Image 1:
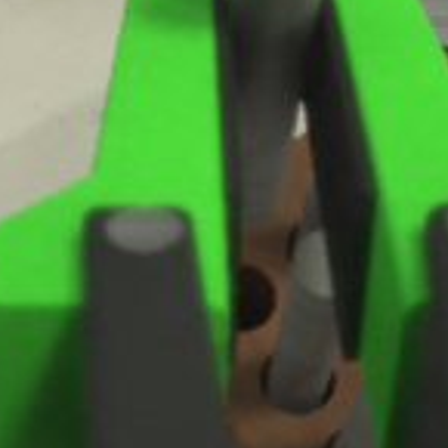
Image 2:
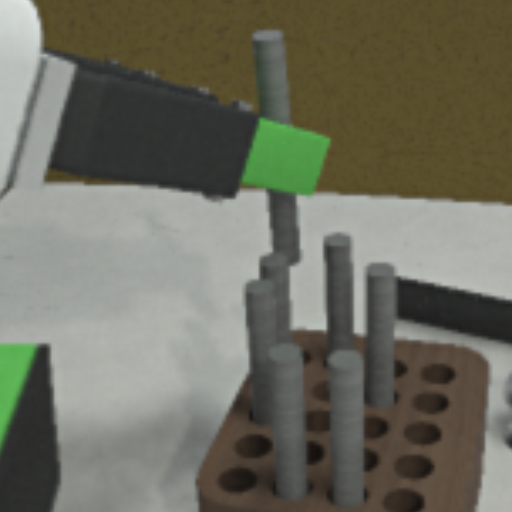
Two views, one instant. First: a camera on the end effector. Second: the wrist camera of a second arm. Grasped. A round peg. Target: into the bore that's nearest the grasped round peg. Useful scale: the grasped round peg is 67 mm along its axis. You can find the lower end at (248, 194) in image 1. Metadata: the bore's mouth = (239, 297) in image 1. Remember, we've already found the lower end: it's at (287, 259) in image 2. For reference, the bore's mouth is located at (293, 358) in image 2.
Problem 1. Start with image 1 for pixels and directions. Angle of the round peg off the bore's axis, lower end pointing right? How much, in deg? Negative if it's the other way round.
-1
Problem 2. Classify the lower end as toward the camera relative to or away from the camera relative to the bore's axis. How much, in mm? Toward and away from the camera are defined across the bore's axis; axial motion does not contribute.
0.2 mm toward
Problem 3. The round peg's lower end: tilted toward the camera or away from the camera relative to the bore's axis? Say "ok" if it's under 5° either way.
ok
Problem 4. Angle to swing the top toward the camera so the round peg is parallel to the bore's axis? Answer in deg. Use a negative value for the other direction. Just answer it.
-2
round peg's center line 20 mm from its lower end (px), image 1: (258, 115)
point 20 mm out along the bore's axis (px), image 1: (246, 240)
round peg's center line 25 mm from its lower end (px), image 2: (280, 180)
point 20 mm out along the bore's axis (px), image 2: (290, 300)
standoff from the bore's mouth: 33.3 mm
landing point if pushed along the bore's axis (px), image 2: (292, 358)
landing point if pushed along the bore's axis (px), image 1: (237, 298)
